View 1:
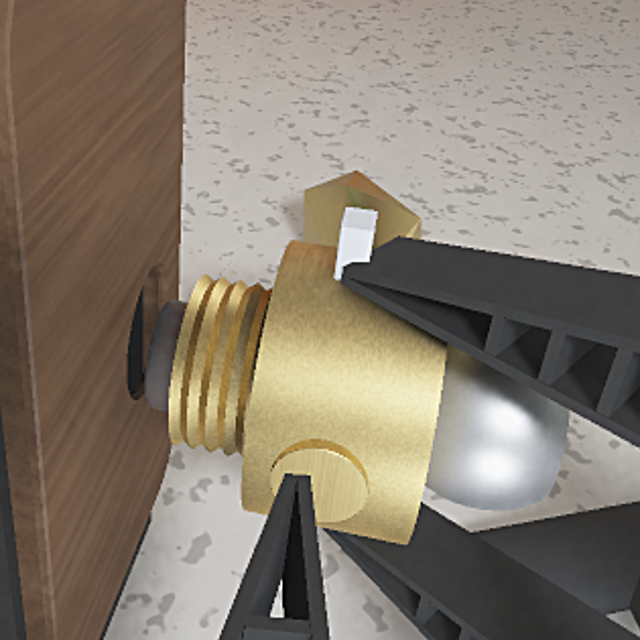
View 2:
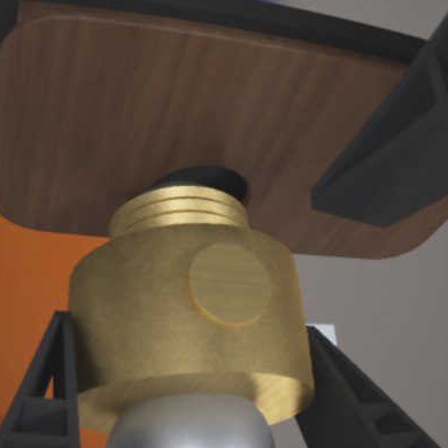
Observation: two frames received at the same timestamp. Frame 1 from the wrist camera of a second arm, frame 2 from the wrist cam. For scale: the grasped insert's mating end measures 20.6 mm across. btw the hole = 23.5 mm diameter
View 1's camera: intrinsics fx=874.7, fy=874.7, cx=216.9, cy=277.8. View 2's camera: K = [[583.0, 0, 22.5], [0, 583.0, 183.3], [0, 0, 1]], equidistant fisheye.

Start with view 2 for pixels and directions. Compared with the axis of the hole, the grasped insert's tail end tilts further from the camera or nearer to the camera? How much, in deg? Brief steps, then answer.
If it were straight, the grasped insert would be seen about 55° from end-on
It's seen about 55° from end-on
Its tail end leans 55 - 55 = 0°
=> 0°
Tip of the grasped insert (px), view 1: x=160, y=353
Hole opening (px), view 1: x=148, y=331
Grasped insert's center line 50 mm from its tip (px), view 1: x=432, y=403
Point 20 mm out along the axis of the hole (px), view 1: x=256, y=350
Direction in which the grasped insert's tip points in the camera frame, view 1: [-0.97, -0.16, 0.18]
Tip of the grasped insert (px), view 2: x=177, y=206
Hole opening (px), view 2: x=199, y=199
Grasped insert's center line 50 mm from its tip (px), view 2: x=188, y=417
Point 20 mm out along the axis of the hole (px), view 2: x=206, y=273
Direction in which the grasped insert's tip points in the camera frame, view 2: [0.08, -0.80, 0.60]
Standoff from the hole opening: 2.0 mm
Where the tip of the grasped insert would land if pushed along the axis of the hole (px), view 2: x=176, y=199
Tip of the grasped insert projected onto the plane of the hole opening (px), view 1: x=150, y=351
